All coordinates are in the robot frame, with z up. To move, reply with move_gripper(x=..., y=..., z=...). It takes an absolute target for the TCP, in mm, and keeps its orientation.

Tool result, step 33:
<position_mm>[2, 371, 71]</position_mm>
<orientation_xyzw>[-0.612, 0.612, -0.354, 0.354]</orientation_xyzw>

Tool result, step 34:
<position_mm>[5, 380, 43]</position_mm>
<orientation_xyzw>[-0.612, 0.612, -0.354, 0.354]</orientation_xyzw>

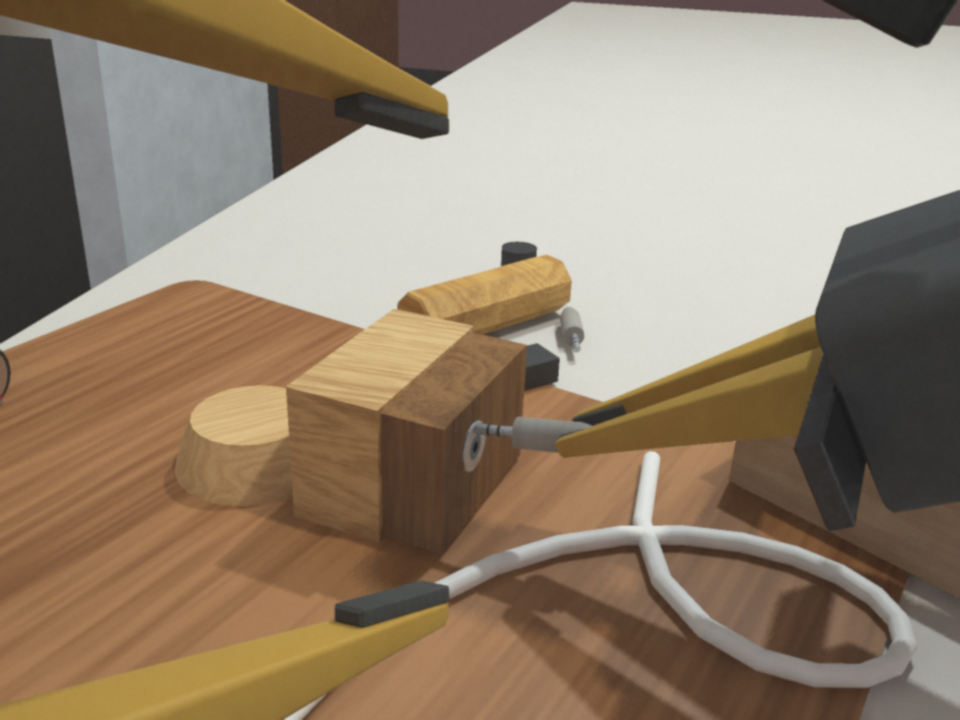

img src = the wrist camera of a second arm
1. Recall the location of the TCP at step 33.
[2, 371, 71]
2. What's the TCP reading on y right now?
380 mm
